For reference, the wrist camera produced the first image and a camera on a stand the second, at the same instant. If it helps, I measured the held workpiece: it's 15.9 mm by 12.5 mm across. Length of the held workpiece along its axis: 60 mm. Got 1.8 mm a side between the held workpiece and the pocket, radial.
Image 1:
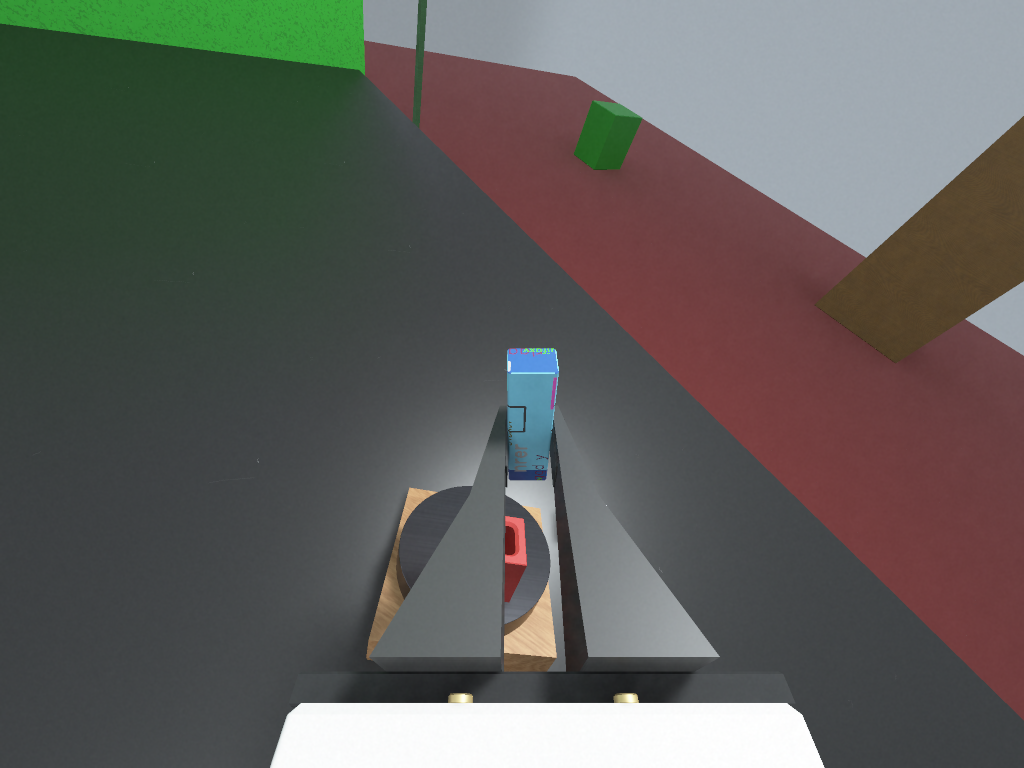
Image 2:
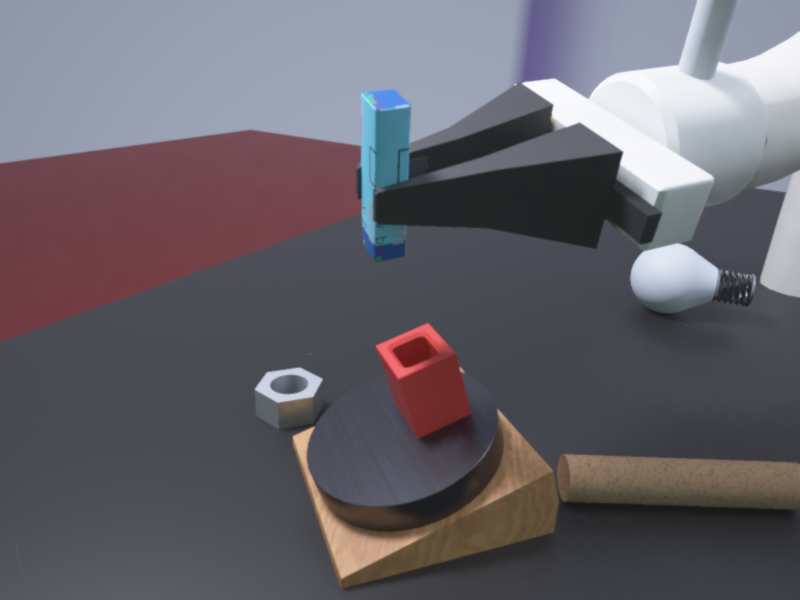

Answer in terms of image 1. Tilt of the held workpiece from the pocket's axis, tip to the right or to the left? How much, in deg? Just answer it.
right, 11°

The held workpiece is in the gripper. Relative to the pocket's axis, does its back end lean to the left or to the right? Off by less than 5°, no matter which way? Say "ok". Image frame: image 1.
left

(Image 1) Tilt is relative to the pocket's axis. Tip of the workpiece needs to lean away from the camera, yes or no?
No

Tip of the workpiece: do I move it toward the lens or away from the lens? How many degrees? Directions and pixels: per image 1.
Toward the lens, 16°
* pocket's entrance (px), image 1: (496, 536)
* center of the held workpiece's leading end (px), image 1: (527, 468)
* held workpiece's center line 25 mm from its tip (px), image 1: (528, 430)
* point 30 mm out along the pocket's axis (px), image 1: (512, 495)
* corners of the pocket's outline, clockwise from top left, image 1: (477, 519), (515, 525), (516, 554), (476, 548)
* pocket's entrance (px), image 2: (414, 349)
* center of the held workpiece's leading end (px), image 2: (383, 248)
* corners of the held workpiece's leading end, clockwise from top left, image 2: (361, 241), (390, 235), (405, 256), (375, 263)
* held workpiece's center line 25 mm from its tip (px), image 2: (384, 192)
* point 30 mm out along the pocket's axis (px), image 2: (396, 289)
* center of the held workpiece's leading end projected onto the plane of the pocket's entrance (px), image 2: (412, 347)
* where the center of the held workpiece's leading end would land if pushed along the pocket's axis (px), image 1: (499, 537)

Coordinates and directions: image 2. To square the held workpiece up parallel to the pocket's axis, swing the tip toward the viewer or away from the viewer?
toward
